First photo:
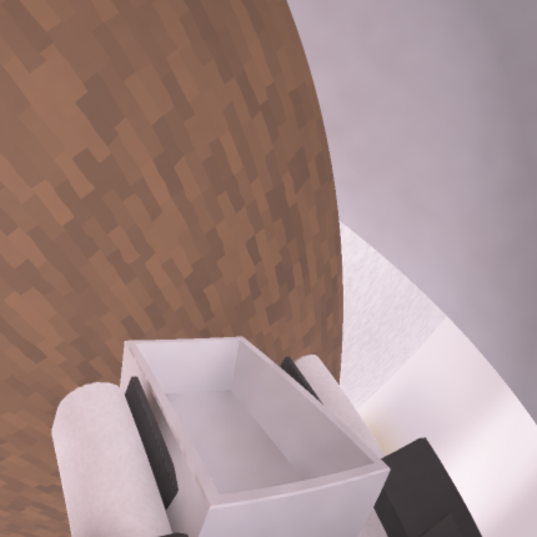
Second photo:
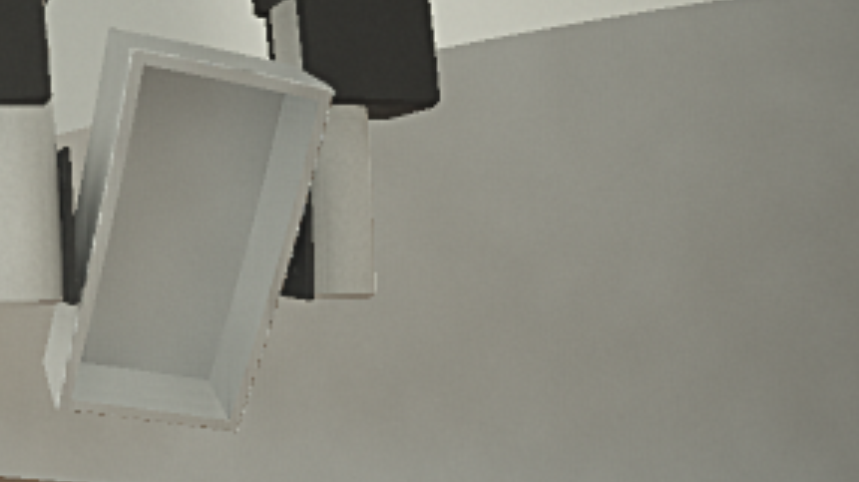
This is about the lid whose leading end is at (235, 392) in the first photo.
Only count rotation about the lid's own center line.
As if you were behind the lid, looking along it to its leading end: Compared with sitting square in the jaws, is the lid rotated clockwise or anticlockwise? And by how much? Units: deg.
11° anticlockwise
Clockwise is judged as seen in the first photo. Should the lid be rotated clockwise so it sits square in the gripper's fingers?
no
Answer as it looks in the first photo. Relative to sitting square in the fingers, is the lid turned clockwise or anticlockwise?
clockwise
